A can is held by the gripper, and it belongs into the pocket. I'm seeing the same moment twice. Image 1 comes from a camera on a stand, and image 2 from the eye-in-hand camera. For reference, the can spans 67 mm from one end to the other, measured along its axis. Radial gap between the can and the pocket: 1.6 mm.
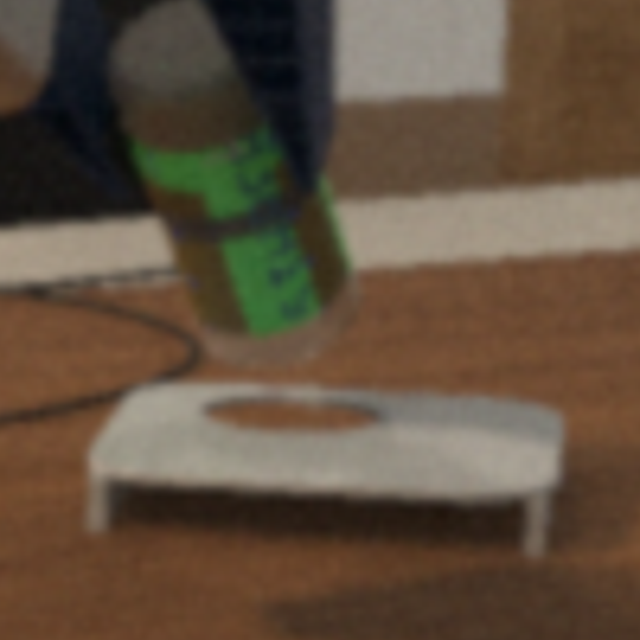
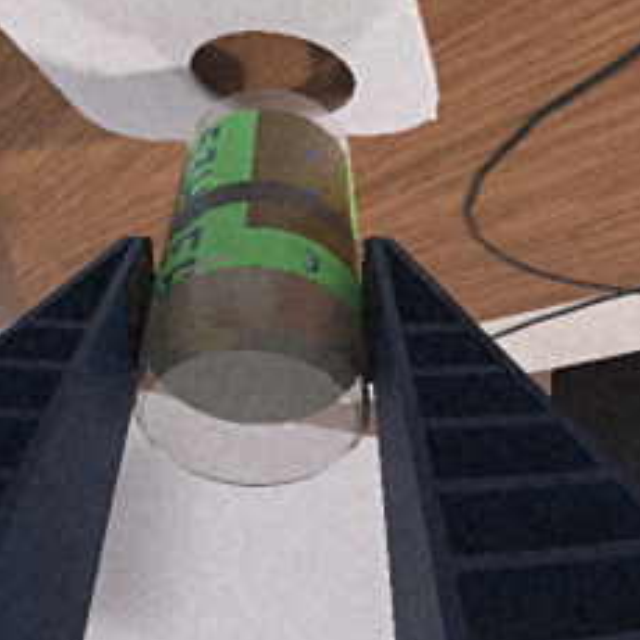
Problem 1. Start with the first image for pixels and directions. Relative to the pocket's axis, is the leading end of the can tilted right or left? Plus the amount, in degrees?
16.1° right
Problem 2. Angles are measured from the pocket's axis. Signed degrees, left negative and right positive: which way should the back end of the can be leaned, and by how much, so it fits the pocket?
+16.1°
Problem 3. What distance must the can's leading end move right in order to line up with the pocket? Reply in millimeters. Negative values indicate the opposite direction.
+2.1
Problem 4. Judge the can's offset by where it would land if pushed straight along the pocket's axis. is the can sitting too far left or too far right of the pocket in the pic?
too far left
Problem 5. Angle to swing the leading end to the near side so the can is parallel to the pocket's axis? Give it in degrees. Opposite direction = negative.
+30.0
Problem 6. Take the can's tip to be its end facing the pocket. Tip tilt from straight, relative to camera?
30.0° away from the camera.
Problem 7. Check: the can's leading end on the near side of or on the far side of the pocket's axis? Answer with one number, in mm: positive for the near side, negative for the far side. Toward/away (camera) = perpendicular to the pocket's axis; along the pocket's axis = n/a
+0.6
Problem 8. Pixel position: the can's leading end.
(283, 320)
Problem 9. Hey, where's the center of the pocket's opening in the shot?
(291, 413)
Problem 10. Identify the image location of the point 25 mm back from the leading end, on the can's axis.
(249, 220)
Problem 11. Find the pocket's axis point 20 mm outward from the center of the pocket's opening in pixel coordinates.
(294, 310)
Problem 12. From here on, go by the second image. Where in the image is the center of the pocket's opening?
(271, 79)
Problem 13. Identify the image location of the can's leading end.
(268, 156)
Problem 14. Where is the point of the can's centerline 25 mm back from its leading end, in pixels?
(262, 232)
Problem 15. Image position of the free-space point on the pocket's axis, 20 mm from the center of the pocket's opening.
(258, 167)
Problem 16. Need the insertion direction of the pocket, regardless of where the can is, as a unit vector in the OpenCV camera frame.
[0.11, -0.88, 0.45]
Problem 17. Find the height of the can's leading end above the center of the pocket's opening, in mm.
18.1
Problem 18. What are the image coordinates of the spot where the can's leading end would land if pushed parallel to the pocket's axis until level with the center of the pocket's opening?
(280, 76)
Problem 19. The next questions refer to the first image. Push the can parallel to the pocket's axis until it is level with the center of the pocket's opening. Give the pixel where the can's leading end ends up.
(280, 413)
